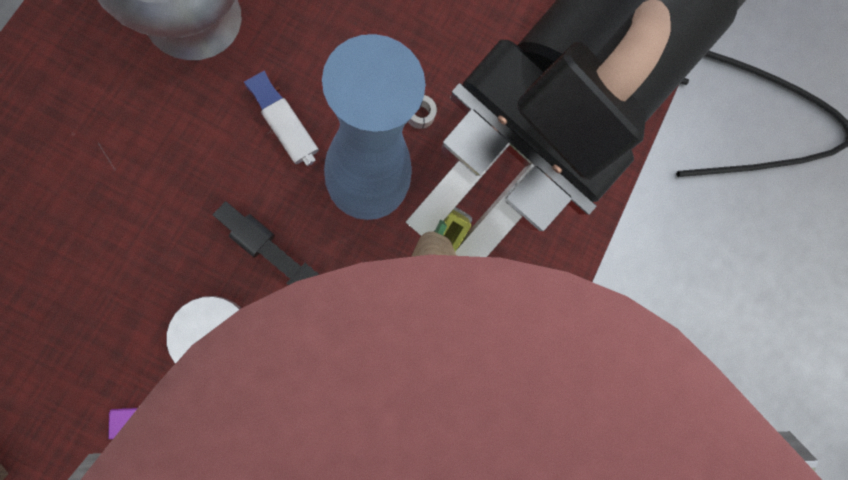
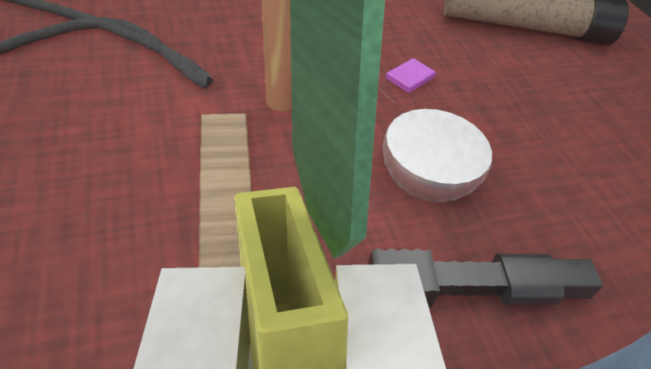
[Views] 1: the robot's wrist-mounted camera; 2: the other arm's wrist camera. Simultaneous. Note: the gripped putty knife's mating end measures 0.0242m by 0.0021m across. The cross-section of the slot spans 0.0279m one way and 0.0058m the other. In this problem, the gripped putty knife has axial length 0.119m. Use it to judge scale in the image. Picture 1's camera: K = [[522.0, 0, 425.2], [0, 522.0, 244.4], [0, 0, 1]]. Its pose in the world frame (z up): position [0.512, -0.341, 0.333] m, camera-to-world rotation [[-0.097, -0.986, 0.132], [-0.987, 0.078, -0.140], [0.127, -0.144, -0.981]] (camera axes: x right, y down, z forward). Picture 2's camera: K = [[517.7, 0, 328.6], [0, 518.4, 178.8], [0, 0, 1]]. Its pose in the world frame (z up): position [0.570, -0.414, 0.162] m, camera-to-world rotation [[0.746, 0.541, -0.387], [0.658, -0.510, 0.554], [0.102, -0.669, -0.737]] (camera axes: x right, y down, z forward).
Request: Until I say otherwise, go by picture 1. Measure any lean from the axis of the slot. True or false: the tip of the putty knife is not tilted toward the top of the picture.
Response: True
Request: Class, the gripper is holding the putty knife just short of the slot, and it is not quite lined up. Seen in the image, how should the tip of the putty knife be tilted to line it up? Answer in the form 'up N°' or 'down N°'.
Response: up 3°
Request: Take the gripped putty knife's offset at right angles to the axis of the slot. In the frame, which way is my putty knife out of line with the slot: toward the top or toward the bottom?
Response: top
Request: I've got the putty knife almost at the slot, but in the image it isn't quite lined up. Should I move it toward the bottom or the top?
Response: bottom
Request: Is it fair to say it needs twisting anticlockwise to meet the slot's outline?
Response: No
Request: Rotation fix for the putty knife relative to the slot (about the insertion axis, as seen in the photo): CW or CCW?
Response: CW
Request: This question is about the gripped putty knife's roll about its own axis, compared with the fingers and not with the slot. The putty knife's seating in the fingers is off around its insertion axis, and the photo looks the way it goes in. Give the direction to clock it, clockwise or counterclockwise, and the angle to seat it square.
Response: counterclockwise, 27°
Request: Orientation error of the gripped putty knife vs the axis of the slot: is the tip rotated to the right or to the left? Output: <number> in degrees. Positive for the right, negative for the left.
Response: -2
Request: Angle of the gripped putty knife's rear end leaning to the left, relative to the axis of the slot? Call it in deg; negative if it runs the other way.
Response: -2
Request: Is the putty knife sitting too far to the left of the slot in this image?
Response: Yes
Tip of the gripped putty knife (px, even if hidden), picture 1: [430, 243]
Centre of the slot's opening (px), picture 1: [442, 249]
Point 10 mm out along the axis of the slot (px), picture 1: [442, 253]
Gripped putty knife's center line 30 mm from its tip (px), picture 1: [430, 250]
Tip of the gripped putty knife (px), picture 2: [323, 232]
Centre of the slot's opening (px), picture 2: [281, 243]
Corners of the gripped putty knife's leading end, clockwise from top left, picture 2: [307, 211], [314, 210], [340, 256], [333, 258]
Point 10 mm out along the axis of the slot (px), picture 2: [279, 183]
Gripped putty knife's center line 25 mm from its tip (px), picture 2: [327, 70]
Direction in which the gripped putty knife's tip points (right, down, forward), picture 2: [-0.02, 0.85, 0.53]
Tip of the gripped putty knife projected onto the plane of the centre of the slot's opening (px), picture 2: [323, 237]
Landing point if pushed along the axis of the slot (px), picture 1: [430, 243]
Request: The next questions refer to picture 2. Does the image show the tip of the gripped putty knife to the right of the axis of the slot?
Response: Yes
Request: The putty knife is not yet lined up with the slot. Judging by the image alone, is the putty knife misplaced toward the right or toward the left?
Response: Toward the right
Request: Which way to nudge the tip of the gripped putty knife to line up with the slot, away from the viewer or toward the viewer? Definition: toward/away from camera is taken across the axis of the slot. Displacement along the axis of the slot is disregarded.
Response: Toward
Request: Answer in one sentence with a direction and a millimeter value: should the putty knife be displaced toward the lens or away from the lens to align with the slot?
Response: It should be displaced 1.4 mm toward the lens.
